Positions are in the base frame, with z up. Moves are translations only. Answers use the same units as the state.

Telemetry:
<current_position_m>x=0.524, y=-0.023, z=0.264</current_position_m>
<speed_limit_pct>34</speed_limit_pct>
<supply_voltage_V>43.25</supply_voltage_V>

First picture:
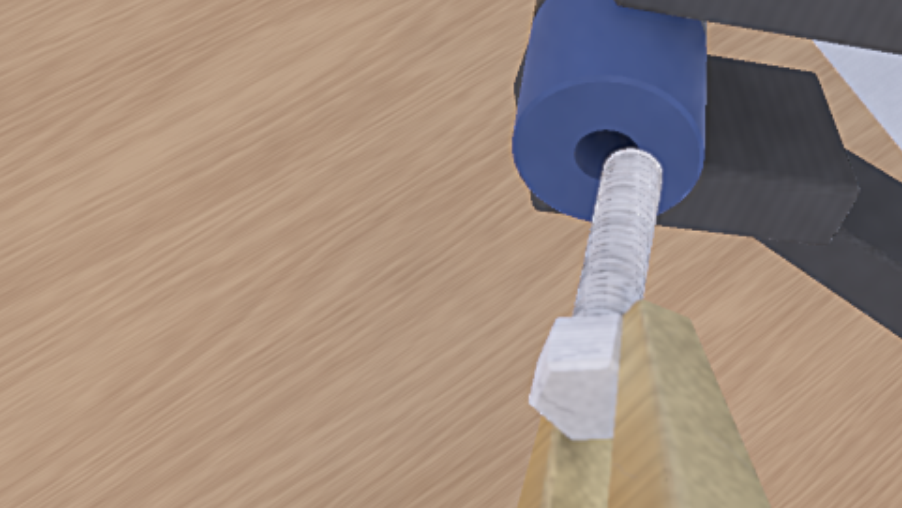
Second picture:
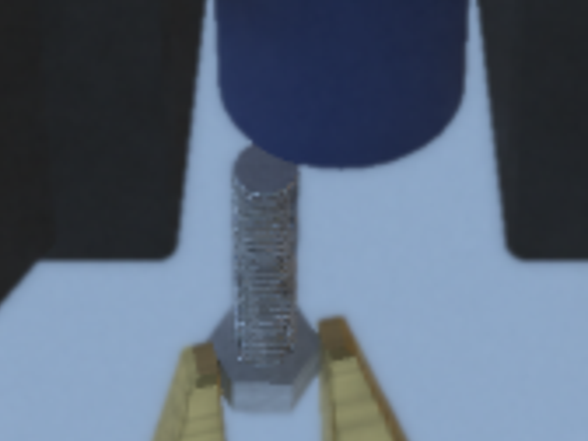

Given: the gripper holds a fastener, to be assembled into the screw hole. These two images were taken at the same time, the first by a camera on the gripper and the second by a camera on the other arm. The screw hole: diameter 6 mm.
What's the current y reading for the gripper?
-0.023
